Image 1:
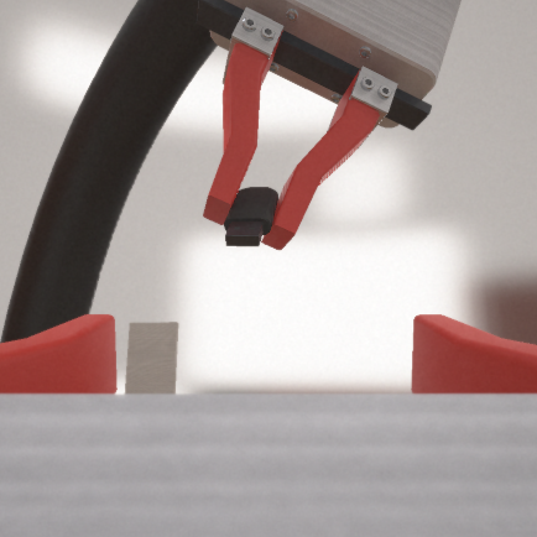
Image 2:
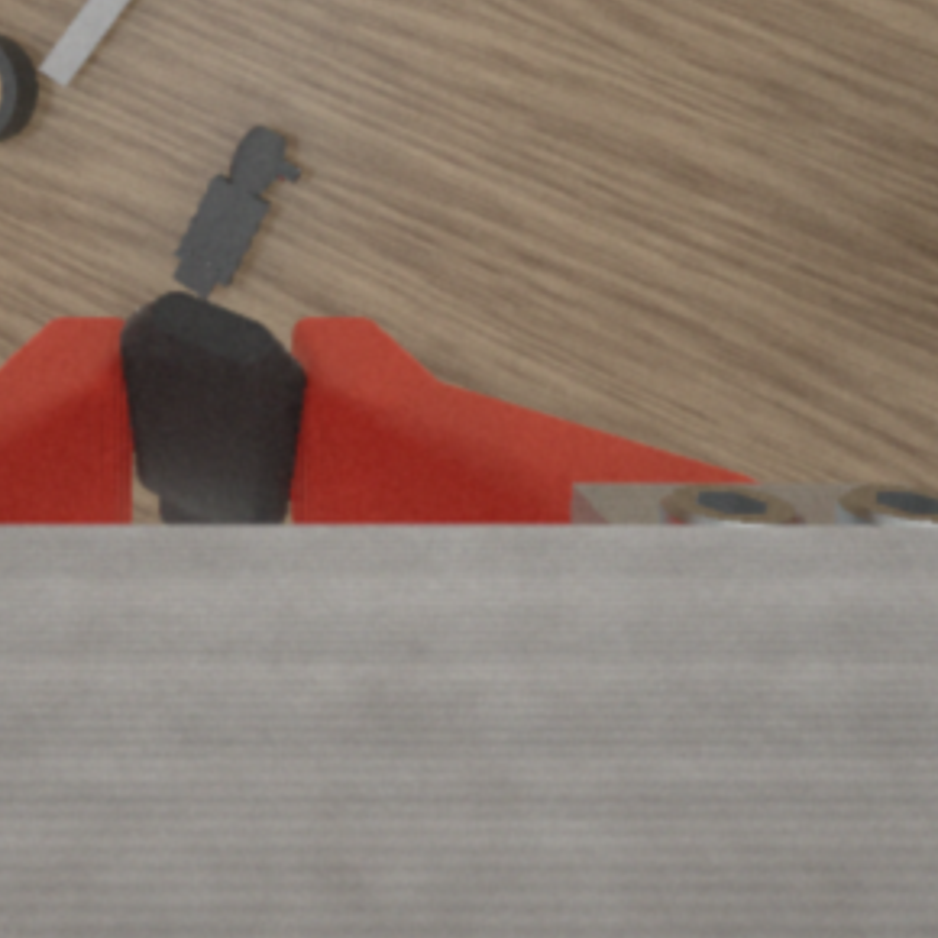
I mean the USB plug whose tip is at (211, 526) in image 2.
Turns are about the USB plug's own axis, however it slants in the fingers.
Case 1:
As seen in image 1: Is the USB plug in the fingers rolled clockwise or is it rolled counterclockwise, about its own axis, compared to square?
Counterclockwise
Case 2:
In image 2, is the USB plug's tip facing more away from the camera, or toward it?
Away
